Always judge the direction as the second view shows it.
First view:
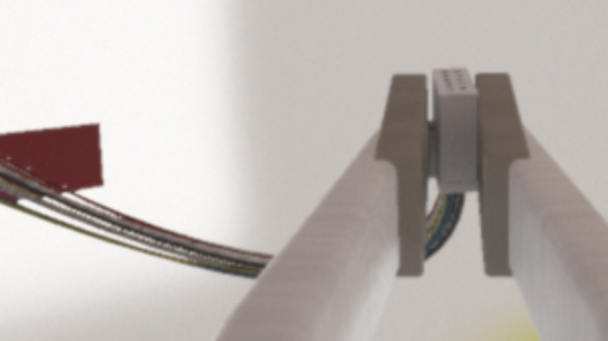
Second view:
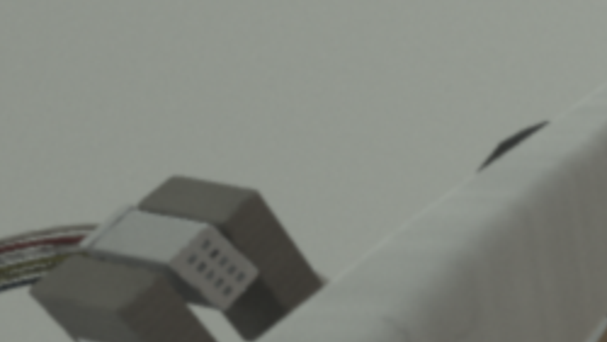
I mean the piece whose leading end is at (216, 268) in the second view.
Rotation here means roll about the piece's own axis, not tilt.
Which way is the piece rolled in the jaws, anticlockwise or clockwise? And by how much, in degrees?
anticlockwise, 6 degrees
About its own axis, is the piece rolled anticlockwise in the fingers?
yes
